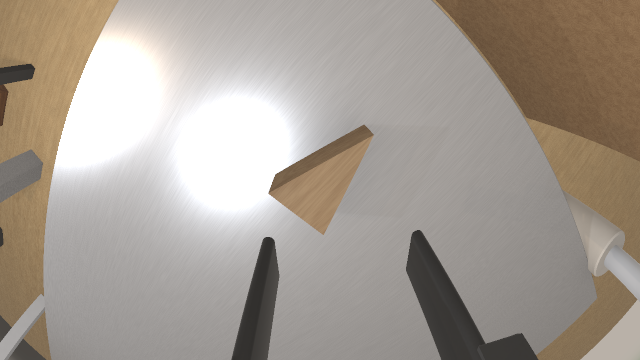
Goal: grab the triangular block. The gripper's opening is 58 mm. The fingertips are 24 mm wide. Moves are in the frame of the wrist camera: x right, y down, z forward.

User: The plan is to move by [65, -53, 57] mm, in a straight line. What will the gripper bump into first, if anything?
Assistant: Nothing

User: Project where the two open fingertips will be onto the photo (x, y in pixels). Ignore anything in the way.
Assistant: [392, 150] and [469, 149]

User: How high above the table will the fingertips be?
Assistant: 45 mm
